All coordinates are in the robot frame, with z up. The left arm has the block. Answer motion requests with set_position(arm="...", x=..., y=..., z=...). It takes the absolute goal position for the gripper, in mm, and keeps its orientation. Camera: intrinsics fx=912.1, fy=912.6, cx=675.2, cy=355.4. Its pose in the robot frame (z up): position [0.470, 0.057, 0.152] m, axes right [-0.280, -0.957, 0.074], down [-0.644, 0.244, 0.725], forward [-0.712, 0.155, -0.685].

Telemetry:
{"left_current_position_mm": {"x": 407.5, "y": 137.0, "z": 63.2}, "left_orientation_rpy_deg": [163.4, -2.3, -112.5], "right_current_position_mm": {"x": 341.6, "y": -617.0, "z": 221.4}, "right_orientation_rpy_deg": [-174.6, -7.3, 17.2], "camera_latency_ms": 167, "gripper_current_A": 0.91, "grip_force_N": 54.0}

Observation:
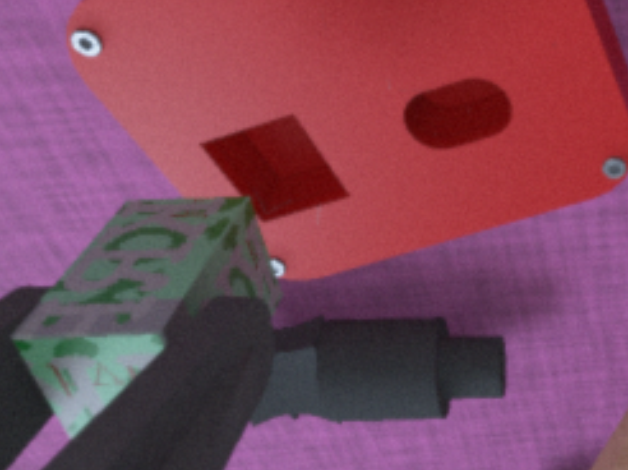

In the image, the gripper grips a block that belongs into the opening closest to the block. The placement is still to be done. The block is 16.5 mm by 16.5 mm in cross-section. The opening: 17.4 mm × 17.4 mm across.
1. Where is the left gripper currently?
{"x": 407.5, "y": 137.0, "z": 63.2}
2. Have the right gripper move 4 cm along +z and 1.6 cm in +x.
set_position(arm="right", x=357.6, y=-617.0, z=261.4)
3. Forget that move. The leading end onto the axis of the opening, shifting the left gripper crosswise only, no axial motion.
set_position(arm="left", x=401.3, y=137.0, z=63.2)
